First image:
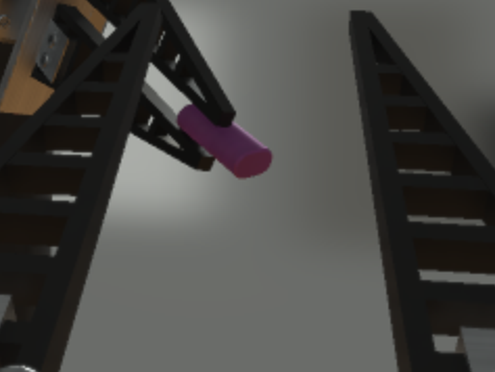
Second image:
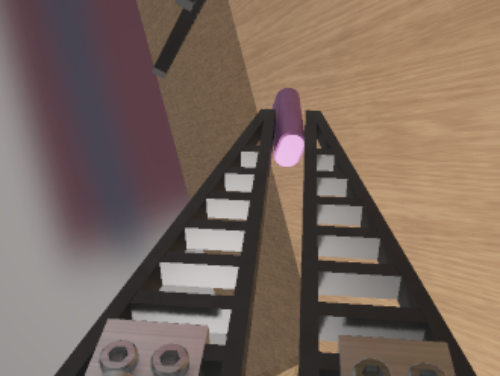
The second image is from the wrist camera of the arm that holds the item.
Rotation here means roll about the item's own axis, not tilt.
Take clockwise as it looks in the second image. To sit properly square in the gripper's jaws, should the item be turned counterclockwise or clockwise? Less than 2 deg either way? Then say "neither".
Counterclockwise
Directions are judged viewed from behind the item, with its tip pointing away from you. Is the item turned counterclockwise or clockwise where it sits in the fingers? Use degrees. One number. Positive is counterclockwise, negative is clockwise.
-17.7
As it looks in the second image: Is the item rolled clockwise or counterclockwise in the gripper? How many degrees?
Clockwise, 17.7 deg
